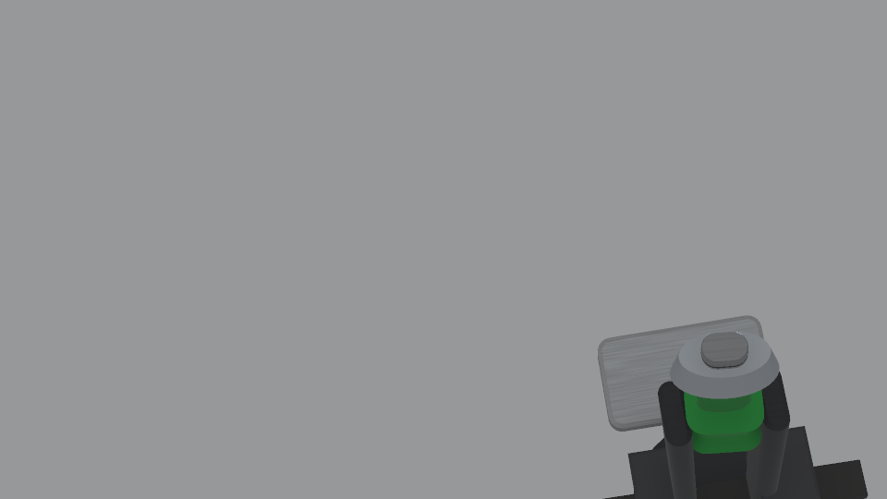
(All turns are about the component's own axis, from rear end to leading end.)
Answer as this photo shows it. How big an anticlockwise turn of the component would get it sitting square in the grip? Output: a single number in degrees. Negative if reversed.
5
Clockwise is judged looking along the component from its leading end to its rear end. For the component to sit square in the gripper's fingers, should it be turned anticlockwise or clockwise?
anticlockwise
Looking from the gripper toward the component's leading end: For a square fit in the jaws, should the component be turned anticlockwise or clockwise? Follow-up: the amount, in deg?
5° clockwise
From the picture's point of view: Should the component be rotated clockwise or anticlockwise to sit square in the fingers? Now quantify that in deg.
5° anticlockwise
